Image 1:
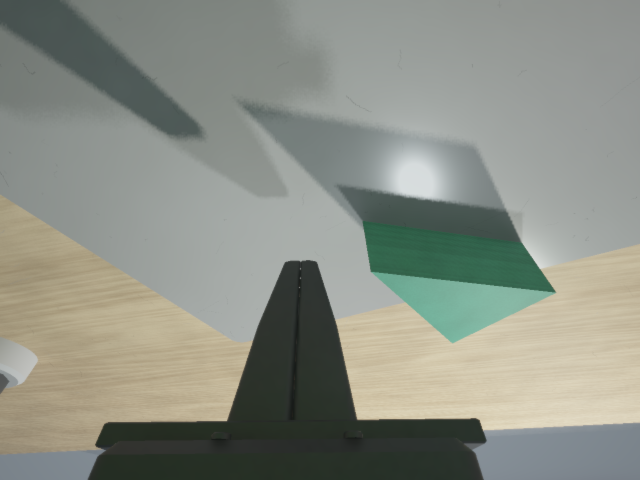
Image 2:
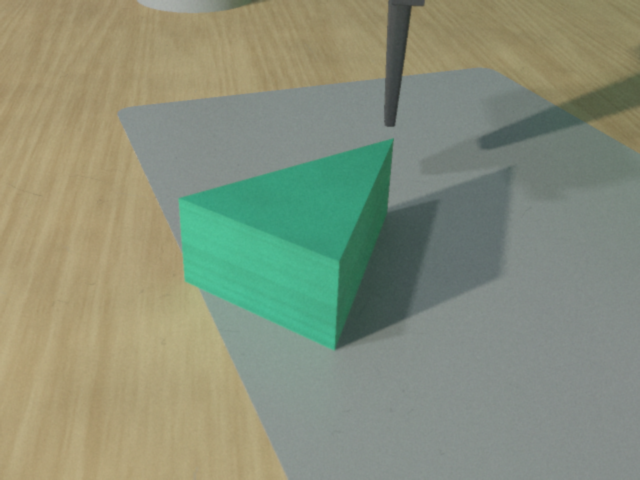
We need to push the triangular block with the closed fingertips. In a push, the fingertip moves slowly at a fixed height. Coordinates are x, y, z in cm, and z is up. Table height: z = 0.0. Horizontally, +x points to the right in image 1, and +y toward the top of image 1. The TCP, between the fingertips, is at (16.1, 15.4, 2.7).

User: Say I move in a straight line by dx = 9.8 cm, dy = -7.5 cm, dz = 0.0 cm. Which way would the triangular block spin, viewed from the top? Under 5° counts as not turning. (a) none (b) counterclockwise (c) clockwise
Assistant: b

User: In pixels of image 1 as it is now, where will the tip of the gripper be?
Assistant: (459, 337)

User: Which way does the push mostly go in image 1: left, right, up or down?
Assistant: right

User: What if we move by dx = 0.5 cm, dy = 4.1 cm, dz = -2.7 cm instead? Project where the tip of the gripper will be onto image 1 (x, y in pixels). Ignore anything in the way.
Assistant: (311, 149)

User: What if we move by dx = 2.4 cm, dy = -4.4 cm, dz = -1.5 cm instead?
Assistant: (344, 290)

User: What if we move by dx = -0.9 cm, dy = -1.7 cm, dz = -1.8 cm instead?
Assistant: (287, 257)

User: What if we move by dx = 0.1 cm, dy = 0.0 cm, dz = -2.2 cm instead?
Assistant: (305, 229)
